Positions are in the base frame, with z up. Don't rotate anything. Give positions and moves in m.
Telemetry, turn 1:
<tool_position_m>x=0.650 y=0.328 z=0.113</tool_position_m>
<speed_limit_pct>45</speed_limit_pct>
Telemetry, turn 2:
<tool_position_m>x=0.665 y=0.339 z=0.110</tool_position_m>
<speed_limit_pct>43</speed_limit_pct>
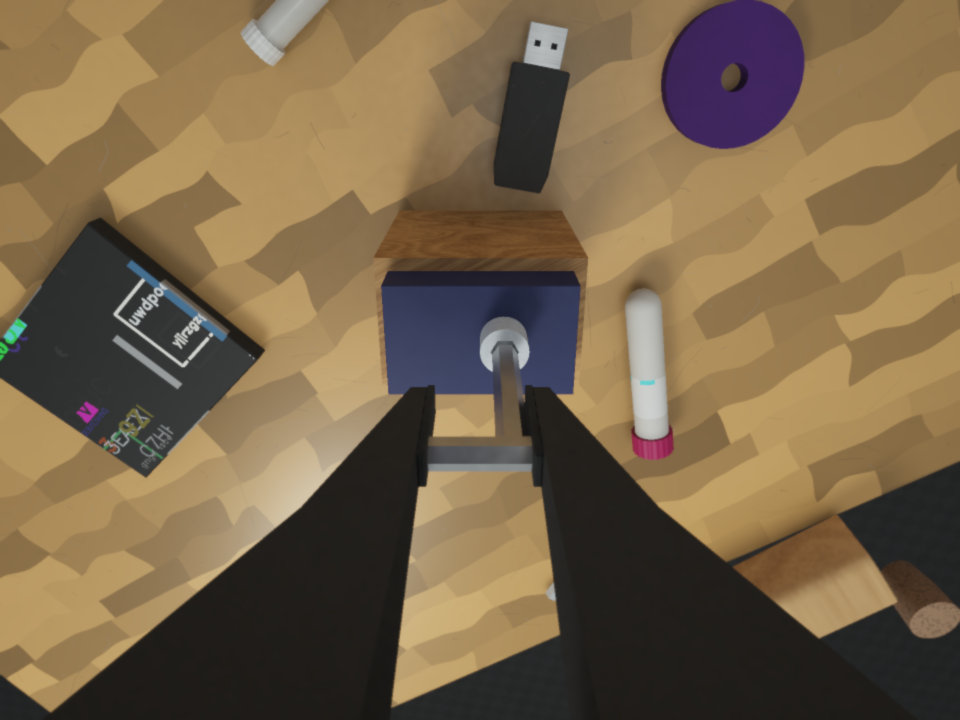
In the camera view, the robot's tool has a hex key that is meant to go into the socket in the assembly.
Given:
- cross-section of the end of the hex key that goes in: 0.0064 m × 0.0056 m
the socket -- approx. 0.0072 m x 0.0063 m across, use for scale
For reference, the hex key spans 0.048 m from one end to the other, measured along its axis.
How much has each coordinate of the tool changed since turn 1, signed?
x=0.015 y=0.011 z=-0.003
